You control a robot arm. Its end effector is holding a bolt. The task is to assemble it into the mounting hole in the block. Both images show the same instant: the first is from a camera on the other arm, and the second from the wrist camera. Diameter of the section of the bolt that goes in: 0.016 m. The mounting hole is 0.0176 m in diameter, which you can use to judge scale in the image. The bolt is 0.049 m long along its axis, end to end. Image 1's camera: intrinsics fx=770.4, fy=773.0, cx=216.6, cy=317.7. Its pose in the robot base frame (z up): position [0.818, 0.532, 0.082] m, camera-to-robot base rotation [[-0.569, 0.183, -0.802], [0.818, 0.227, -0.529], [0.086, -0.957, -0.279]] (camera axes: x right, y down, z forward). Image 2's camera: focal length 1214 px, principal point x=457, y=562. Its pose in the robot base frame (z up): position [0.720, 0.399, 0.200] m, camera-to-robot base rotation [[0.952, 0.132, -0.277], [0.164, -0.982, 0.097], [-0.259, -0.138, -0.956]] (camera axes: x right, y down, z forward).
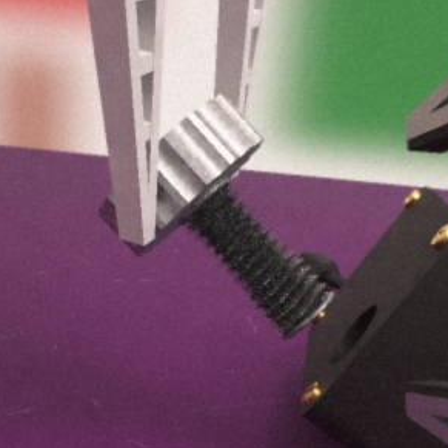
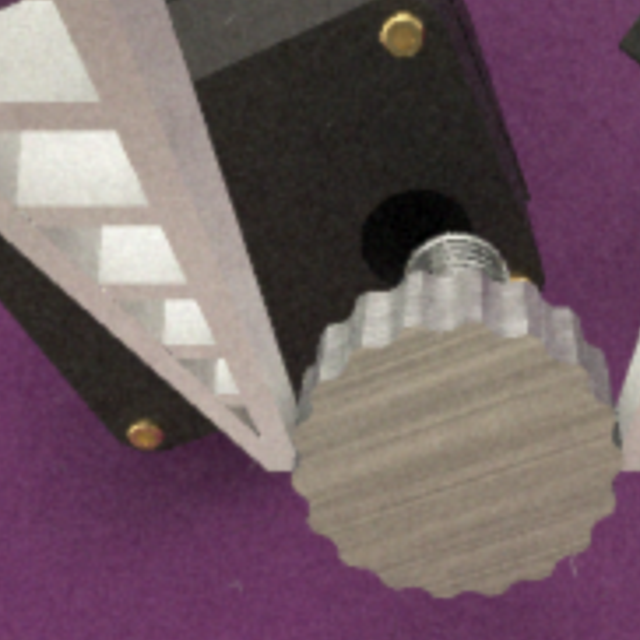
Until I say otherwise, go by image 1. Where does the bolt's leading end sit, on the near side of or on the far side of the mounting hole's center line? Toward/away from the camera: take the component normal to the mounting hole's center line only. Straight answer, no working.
Near side

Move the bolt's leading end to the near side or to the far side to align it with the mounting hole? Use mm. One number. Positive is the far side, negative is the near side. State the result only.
4

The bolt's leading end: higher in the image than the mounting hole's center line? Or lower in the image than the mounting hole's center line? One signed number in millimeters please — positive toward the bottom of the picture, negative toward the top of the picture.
3

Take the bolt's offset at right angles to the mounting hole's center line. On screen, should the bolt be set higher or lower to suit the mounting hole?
higher

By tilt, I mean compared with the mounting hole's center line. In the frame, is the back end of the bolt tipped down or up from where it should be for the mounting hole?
up
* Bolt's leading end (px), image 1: x=309, y=317
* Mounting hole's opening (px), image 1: x=353, y=335
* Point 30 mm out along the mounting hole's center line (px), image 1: x=249, y=257
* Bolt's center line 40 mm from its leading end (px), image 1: x=189, y=186
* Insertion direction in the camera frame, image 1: [0.80, 0.59, 0.04]
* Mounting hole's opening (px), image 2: x=417, y=241
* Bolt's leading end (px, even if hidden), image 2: x=457, y=281
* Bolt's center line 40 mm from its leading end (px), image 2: x=457, y=429
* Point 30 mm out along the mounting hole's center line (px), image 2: x=435, y=364
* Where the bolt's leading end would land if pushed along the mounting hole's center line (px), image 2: x=449, y=239
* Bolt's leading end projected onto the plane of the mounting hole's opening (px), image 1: x=348, y=346
